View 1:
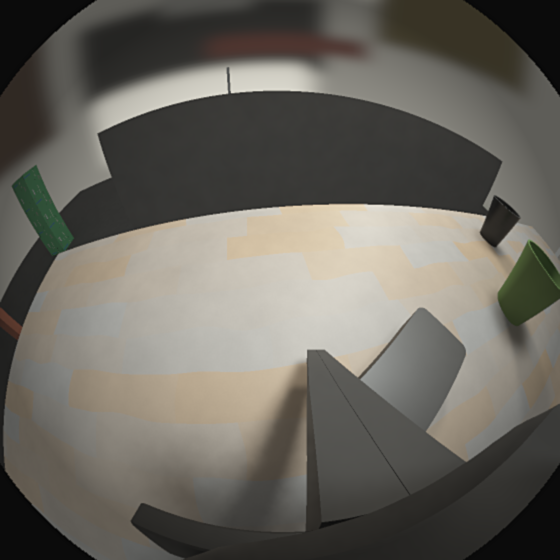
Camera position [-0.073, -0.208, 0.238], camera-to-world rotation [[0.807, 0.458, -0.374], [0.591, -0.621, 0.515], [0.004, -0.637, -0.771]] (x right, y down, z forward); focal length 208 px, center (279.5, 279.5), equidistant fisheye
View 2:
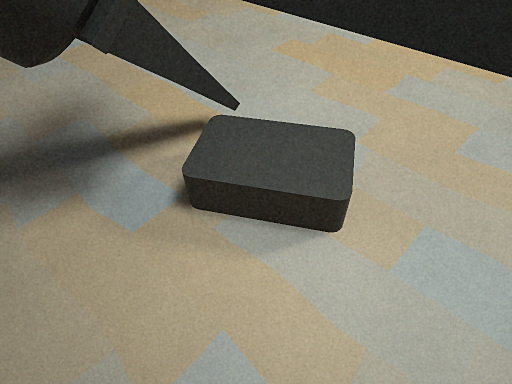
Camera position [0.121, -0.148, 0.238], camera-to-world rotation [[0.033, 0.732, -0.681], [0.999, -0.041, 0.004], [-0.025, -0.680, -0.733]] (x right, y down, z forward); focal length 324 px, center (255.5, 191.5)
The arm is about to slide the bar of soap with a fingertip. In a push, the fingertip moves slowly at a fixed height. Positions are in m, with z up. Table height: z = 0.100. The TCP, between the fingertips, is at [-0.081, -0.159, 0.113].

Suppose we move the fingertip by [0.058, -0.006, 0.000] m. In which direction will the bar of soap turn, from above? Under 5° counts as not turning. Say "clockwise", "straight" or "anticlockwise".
anticlockwise

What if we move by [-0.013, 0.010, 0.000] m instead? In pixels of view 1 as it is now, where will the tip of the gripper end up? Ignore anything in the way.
[306, 330]

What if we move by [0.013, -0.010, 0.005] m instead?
[326, 374]

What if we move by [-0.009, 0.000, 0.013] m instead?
[305, 337]

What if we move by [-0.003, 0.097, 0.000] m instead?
[366, 262]

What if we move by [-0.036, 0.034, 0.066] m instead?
[304, 216]
